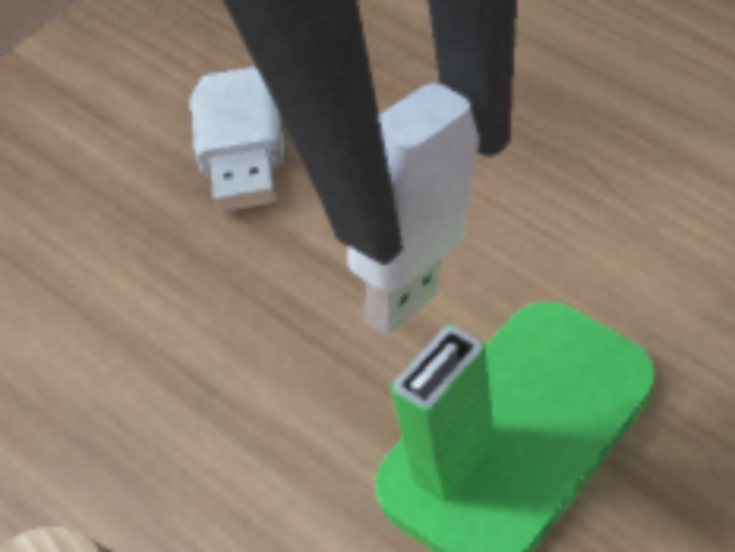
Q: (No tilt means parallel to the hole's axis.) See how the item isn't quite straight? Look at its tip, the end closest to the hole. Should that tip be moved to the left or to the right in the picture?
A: Right
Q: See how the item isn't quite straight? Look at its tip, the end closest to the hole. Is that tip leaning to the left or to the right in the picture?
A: Left
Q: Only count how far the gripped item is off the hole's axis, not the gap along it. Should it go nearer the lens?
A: Yes
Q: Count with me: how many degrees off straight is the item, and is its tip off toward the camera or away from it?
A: 5 degrees, toward the camera.
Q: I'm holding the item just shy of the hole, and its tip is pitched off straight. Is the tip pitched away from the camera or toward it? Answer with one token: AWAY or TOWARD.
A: TOWARD
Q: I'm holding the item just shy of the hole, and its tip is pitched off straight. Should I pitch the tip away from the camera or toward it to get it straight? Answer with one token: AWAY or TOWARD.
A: AWAY
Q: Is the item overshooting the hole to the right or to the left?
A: left
